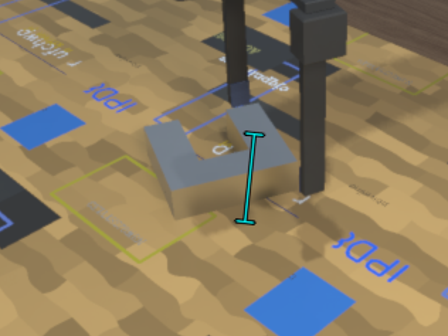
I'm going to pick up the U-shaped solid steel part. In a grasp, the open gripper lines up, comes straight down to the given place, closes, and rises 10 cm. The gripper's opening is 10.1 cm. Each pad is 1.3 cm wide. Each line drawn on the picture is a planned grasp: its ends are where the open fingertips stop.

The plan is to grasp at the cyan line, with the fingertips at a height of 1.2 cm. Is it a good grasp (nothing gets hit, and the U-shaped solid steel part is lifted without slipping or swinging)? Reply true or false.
false
